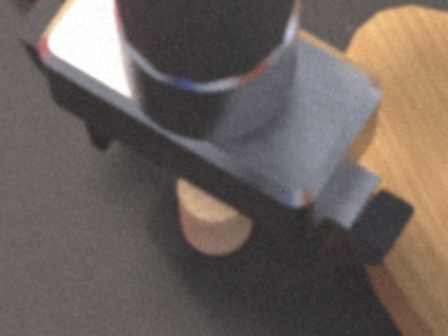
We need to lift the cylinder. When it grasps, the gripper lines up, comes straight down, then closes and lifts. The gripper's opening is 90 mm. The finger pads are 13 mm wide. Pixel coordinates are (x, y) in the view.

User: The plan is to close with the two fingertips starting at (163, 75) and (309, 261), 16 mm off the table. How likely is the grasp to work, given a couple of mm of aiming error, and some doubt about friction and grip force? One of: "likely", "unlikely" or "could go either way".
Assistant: unlikely
